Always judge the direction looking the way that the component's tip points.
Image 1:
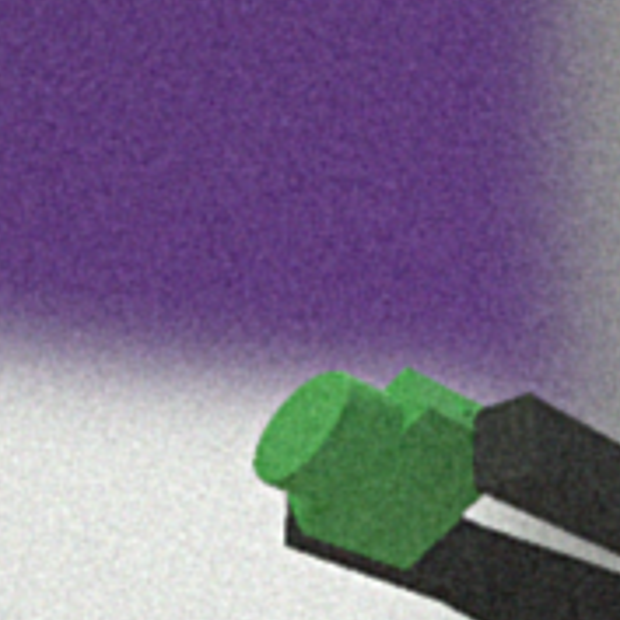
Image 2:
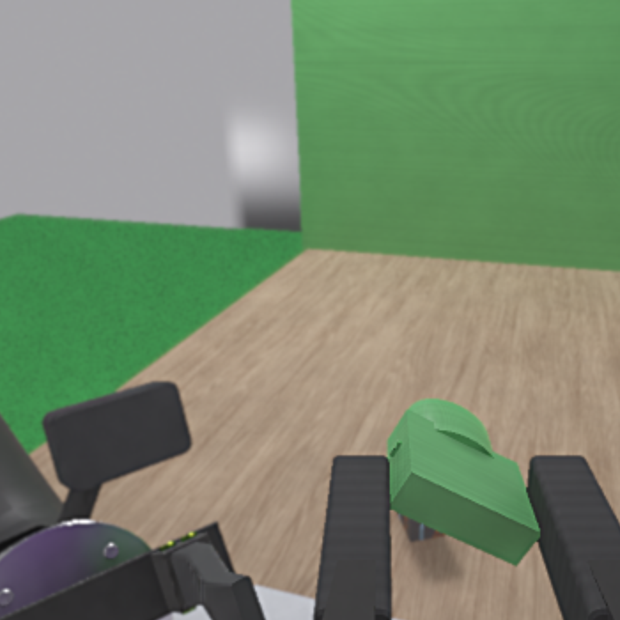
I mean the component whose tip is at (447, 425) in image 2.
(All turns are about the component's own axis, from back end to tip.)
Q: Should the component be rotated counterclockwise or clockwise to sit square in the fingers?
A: counterclockwise

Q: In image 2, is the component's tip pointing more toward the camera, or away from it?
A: away
